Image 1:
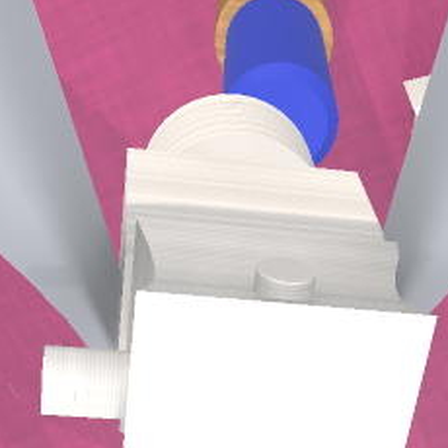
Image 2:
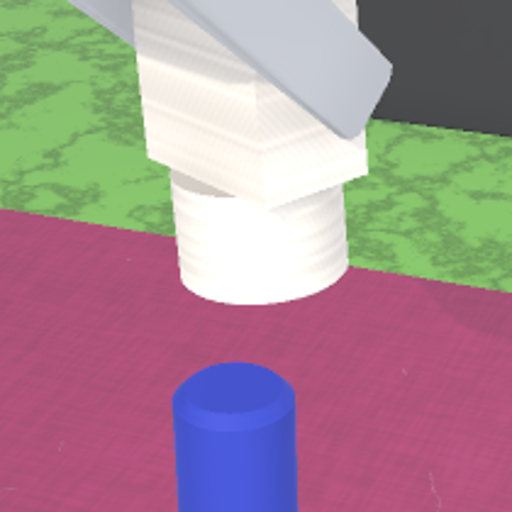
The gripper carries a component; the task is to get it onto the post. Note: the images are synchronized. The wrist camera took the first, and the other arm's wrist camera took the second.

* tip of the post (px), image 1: (280, 125)
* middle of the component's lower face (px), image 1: (227, 179)
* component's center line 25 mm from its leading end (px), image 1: (240, 250)
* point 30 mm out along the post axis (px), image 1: (285, 195)
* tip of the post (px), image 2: (233, 387)
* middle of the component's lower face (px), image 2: (264, 269)
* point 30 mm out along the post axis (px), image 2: (226, 218)
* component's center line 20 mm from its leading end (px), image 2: (253, 145)
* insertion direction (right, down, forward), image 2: [0.02, 0.92, 0.40]
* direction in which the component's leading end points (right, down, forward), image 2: [0.08, 0.93, 0.35]
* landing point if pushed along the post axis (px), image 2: (268, 407)
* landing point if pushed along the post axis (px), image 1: (229, 124)
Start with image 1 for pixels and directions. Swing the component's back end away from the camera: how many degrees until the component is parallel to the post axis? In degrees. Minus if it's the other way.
0
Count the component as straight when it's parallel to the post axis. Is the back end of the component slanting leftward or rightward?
It slants rightward.
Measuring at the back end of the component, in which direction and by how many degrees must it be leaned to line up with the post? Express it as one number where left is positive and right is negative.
+5°
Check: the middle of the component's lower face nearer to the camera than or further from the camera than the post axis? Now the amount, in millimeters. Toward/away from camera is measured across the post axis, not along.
0 mm
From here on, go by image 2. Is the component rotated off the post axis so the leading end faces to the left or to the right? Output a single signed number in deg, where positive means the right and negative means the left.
3
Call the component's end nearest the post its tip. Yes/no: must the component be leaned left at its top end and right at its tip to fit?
no
